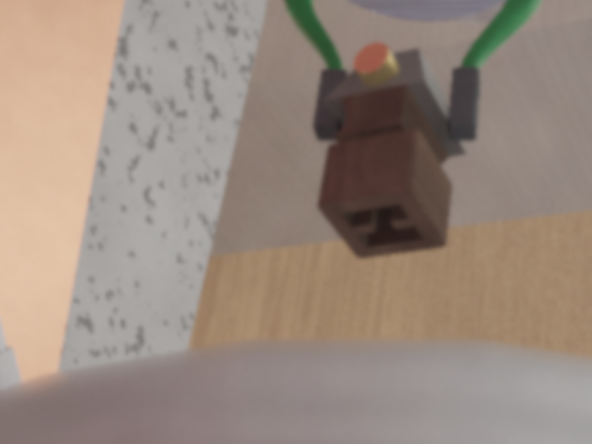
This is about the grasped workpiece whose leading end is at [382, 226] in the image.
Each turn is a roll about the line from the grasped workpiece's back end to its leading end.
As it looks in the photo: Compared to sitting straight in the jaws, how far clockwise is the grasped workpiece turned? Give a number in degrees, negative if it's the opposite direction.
-15.7

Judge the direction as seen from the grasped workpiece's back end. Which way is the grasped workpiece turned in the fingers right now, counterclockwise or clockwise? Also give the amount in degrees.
15.7° clockwise

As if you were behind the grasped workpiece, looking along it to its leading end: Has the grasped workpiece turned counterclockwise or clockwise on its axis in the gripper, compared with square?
clockwise
